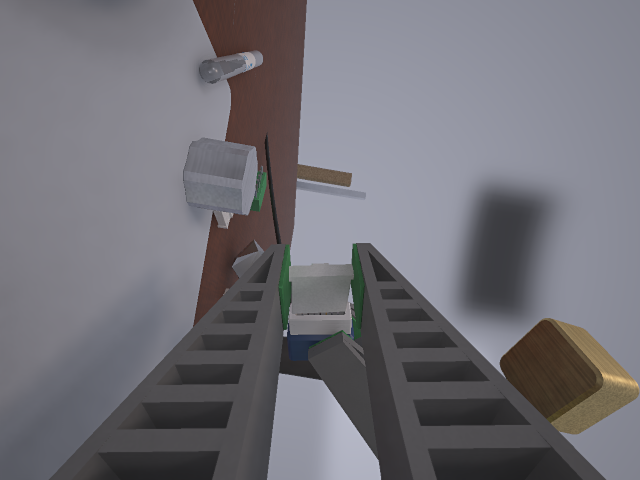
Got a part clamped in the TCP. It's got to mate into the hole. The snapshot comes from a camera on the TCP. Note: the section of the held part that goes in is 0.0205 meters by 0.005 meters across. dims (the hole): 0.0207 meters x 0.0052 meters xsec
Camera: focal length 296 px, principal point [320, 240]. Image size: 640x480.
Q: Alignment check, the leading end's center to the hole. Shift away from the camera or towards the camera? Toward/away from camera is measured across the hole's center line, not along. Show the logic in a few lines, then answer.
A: Leading end at [318, 307], hole at [320, 310]
Gap along the axis ≈ 9.1 mm
Pushed straight in, it lands at [319, 324]
Its miss has a component of 14.2 px towards the camera
Scale that way ≈ 1.84 px/mm
Offset = 14.2 / 1.84 = 7.7 mm
Answer: away
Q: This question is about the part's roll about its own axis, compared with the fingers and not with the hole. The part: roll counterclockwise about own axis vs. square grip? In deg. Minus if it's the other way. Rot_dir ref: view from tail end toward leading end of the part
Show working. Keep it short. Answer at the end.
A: Across its leading end, its midline runs from [291, 309] to [345, 306]
Square in the fingers, that would run from [291, 307] to [345, 308]
So it's rolled about 5° counterclockwise
Answer: 5
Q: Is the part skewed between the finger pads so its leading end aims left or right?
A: left
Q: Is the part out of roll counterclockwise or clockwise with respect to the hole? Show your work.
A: Across its leading end, its midline runs from [291, 309] to [345, 306]
Matched to the hole, that would run from [291, 307] to [345, 308]
So it's rolled about 5° counterclockwise
Answer: counterclockwise
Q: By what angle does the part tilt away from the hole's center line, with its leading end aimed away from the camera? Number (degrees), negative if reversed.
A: 6
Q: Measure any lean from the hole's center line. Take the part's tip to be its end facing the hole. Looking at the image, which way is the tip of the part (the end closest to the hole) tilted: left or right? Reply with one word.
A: left
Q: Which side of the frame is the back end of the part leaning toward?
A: Right
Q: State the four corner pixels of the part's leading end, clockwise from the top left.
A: [291, 303], [344, 301], [346, 311], [291, 314]
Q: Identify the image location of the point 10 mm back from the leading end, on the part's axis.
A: [320, 289]
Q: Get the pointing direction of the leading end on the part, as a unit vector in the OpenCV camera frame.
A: [-0.05, 0.79, 0.61]
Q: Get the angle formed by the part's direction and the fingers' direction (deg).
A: 84
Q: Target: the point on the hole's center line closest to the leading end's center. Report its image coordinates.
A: [319, 293]
